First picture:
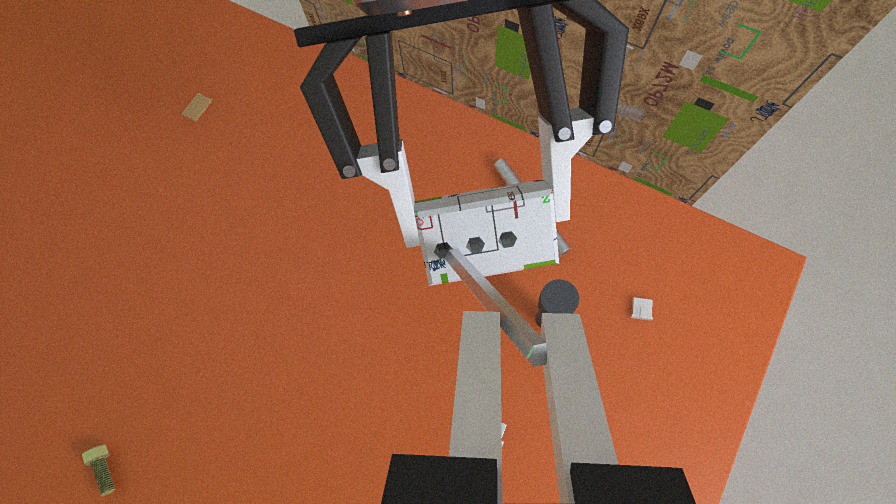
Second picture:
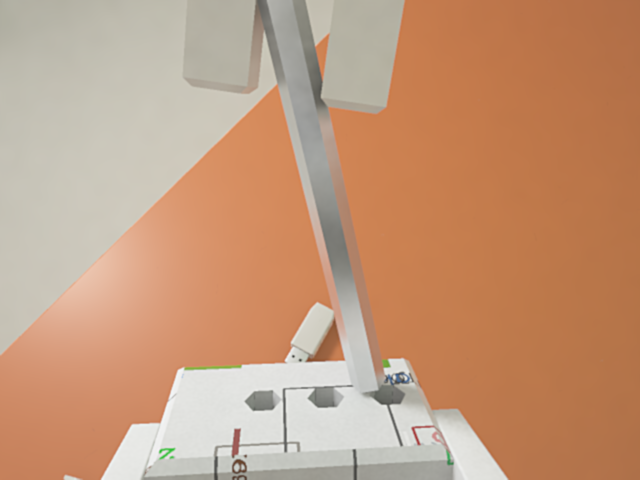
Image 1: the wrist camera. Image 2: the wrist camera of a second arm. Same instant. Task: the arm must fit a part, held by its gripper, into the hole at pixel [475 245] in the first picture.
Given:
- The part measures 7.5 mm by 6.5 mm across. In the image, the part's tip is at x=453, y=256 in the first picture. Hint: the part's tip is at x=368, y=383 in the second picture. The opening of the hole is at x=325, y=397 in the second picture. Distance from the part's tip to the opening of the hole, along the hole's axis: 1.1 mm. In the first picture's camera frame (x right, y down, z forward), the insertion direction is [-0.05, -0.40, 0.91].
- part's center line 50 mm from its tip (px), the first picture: x=497, y=306
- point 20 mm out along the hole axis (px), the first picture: x=480, y=266
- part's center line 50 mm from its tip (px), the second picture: x=317, y=159
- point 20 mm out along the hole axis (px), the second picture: x=327, y=310
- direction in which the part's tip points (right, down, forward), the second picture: [0.22, 0.90, 0.37]
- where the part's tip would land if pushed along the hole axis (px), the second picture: x=368, y=387
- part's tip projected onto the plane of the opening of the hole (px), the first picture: x=453, y=255
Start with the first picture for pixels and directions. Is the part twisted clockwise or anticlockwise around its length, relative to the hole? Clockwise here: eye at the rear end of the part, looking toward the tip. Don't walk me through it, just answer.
clockwise
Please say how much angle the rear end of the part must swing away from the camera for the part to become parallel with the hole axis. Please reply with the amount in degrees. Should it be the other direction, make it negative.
2
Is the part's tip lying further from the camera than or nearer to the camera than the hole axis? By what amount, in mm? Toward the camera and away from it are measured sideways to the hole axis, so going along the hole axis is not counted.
further, 2.6 mm
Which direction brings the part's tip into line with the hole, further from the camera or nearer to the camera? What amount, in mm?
nearer, 2.6 mm
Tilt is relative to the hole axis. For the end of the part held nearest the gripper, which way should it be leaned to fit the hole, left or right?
left
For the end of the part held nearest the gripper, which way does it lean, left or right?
right
